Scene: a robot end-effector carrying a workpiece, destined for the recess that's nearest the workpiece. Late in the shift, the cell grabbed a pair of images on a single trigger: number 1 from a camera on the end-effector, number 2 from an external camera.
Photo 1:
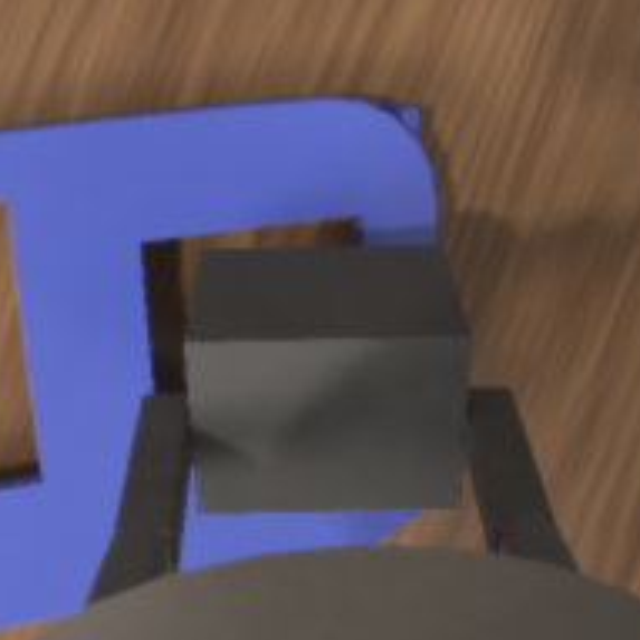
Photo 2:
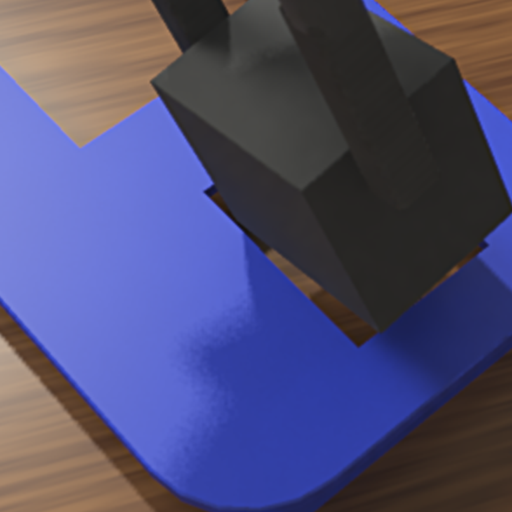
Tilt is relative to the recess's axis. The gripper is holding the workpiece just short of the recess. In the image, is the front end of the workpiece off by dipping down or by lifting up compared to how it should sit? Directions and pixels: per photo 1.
up

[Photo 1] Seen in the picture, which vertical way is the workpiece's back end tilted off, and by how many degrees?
Down, 9°

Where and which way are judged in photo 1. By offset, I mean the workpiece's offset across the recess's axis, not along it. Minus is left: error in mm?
7 mm

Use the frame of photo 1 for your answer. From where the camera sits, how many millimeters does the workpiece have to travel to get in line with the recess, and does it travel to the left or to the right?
7 mm, to the left

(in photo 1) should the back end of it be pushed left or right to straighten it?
right

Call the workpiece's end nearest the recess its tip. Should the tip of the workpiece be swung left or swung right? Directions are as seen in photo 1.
It should be swung left.
